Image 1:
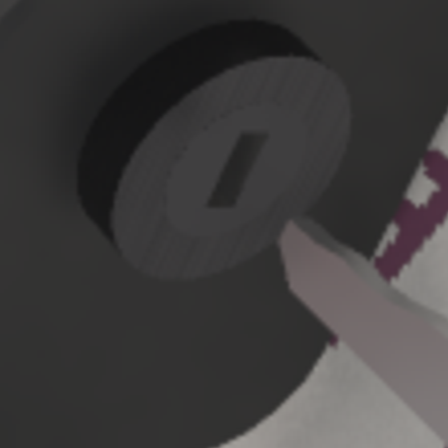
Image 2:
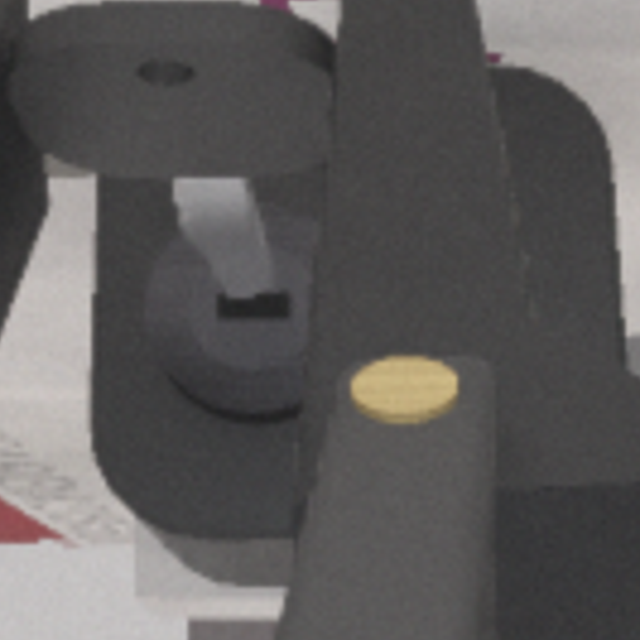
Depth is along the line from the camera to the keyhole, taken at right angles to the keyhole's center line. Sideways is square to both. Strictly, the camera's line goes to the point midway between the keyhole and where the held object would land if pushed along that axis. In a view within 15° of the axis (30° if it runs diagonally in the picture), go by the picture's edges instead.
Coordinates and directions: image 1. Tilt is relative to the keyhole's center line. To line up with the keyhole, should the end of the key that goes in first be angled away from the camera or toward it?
away
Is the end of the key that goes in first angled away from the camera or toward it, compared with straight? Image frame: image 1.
toward
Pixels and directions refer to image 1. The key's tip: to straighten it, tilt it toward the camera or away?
Away, by 3°.
